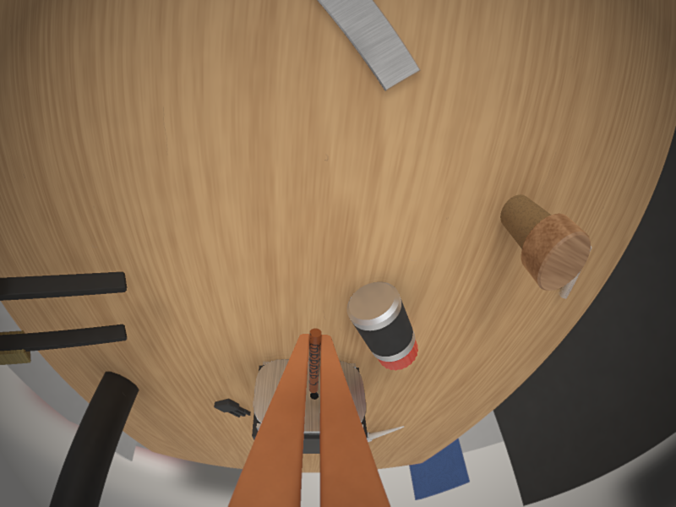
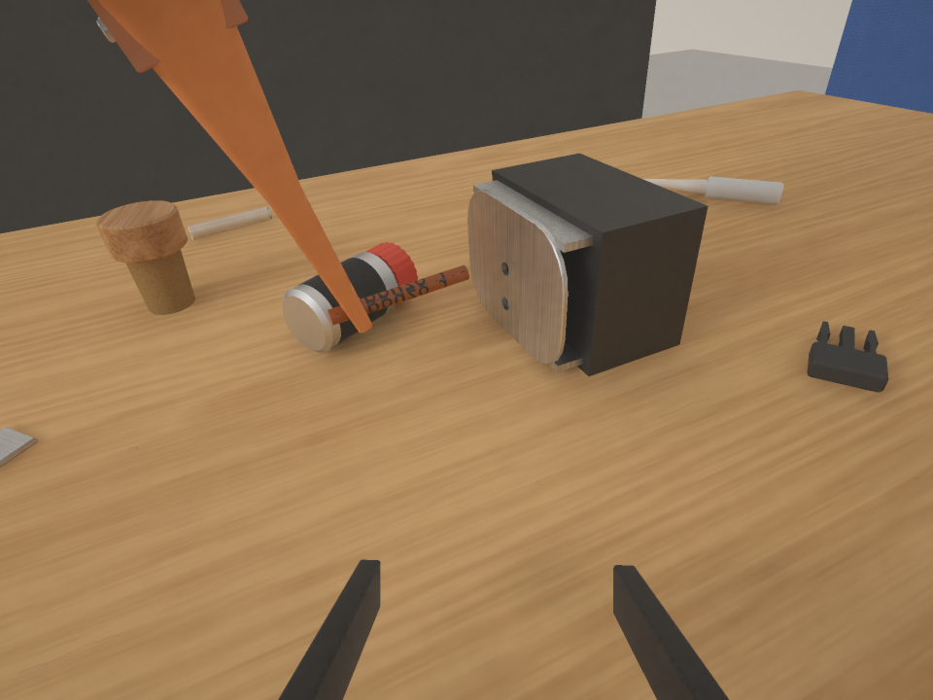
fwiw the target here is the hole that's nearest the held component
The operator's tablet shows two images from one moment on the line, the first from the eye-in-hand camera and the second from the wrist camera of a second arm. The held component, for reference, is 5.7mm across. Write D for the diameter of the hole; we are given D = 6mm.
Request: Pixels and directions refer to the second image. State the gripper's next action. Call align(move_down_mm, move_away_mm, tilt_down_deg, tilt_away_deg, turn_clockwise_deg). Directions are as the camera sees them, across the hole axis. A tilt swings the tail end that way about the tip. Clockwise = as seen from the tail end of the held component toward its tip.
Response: align(2.5, 2.9, -4, -1, 0)
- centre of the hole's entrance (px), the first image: (314, 395)
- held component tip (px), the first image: (313, 389)
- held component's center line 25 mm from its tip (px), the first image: (314, 366)
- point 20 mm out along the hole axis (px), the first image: (315, 382)
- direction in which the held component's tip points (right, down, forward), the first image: [-0.08, 0.84, 0.53]
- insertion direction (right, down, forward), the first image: [-0.10, 0.80, 0.59]
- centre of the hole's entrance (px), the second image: (505, 269)
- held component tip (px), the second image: (465, 272)
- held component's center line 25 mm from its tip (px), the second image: (404, 292)
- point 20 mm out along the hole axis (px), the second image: (458, 281)
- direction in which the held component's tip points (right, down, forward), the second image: [0.89, -0.34, 0.30]
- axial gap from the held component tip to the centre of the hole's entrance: 17.5 mm
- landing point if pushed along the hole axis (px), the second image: (506, 261)
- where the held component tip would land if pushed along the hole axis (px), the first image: (312, 400)
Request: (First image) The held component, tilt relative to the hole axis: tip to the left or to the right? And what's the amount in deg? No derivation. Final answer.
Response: 1° right
